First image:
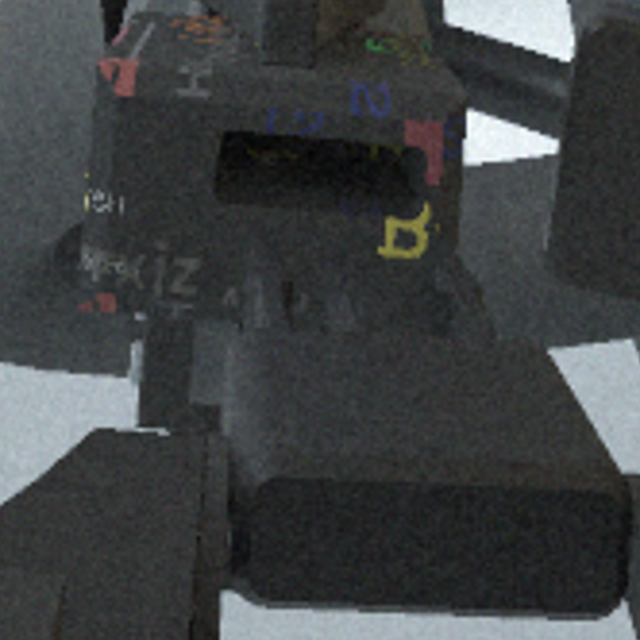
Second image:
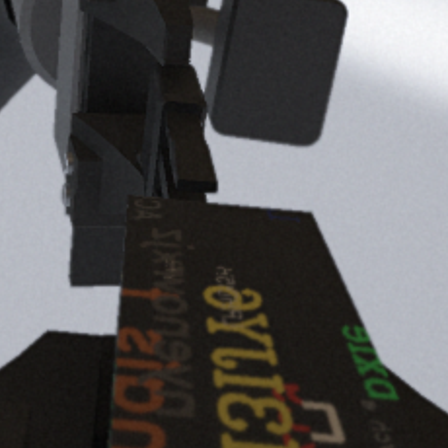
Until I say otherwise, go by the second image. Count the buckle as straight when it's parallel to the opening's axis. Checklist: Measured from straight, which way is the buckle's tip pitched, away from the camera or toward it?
The tip is pitched 4° away from the camera.
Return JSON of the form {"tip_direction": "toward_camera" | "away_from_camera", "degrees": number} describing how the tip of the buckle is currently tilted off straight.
{"tip_direction": "away_from_camera", "degrees": 4}
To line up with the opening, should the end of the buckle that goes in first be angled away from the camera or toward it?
toward
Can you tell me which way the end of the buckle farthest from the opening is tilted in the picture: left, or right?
Left
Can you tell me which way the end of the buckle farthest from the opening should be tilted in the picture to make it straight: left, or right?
Right
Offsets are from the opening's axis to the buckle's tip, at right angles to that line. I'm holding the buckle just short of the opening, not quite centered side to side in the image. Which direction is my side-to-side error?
Leftward.
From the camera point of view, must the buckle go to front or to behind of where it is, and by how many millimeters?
To behind, 4 mm
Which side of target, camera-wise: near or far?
Near.
